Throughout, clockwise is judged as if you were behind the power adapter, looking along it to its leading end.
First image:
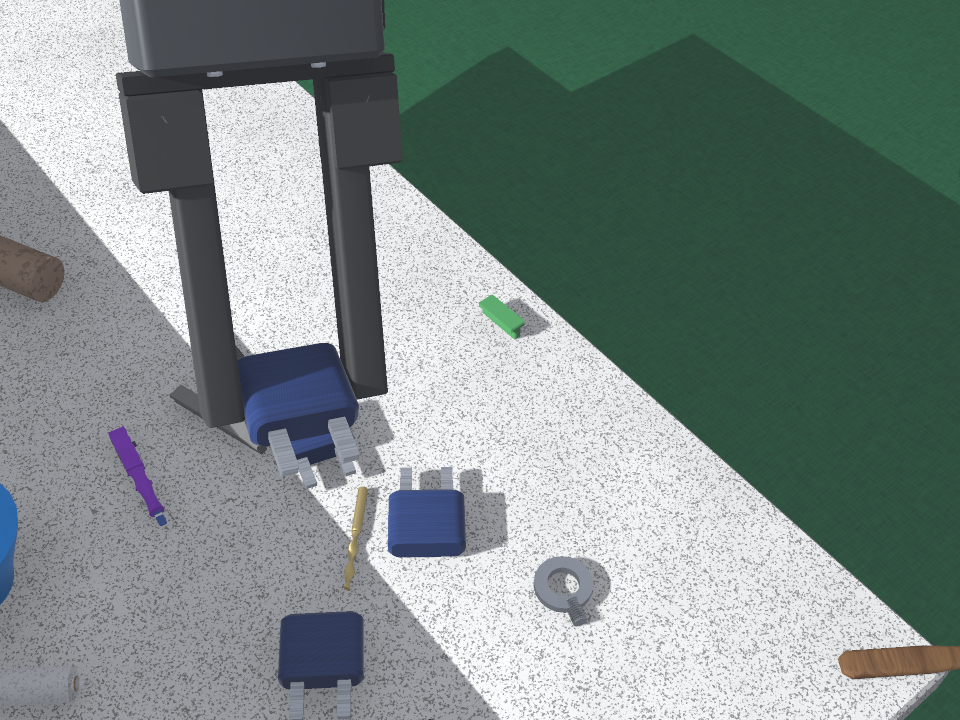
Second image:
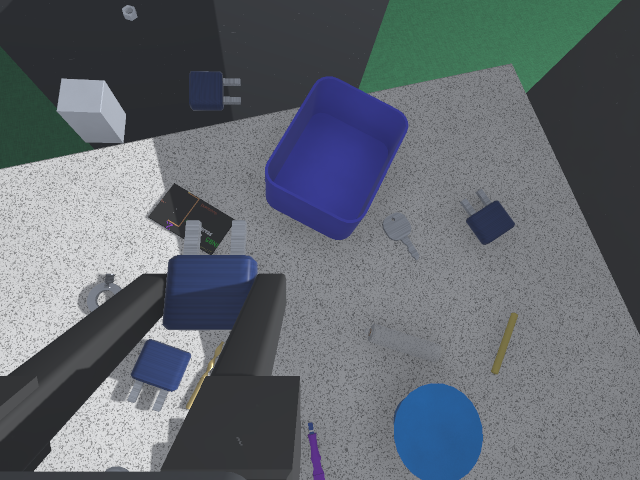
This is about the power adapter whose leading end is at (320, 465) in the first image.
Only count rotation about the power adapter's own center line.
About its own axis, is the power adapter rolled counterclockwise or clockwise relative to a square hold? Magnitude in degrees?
0°
